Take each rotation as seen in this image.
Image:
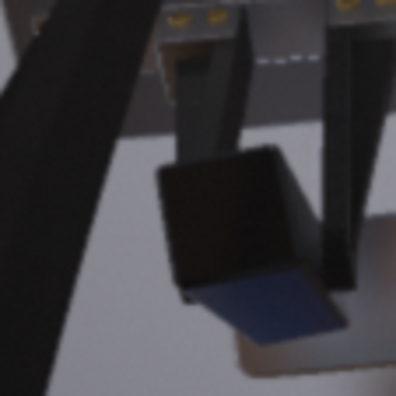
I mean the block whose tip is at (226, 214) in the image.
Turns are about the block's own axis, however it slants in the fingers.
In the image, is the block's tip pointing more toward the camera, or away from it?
toward
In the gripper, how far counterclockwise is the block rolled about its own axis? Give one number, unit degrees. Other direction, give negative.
+6
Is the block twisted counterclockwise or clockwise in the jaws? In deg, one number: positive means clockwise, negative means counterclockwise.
-6
